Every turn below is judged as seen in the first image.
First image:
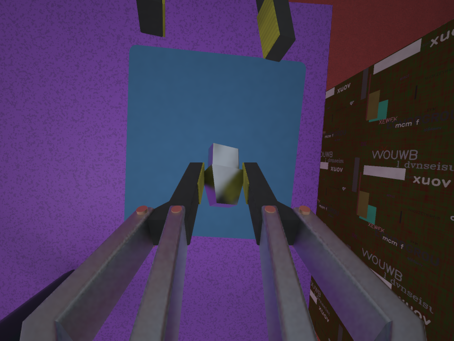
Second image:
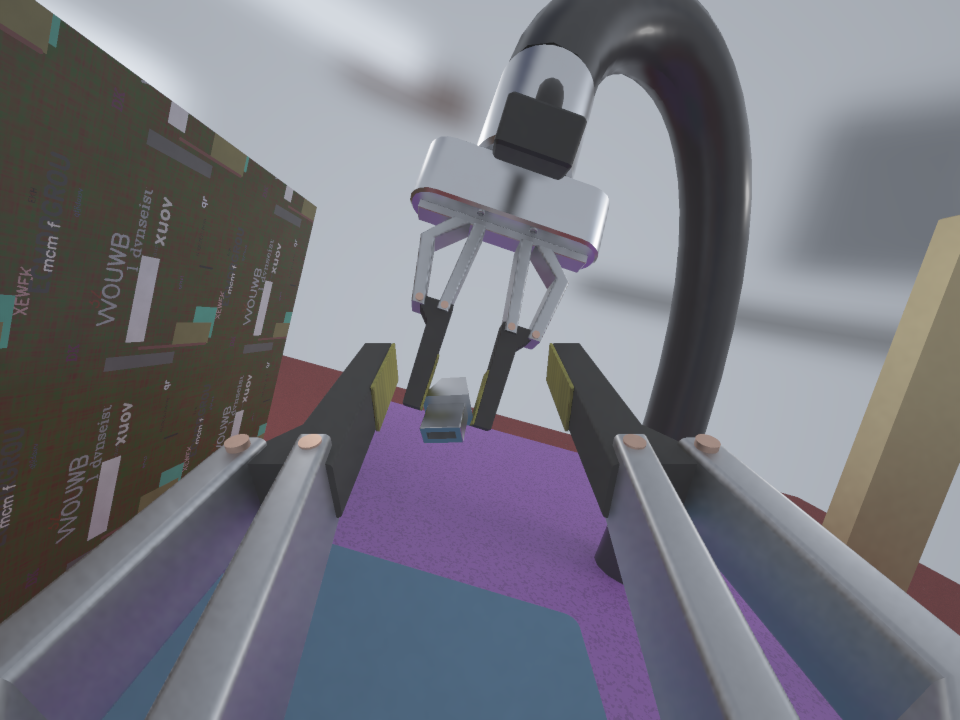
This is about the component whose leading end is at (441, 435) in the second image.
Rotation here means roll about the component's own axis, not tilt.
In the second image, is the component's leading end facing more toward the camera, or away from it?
Toward
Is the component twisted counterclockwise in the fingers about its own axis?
No
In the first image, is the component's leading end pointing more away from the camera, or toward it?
Away
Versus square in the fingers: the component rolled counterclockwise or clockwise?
Clockwise
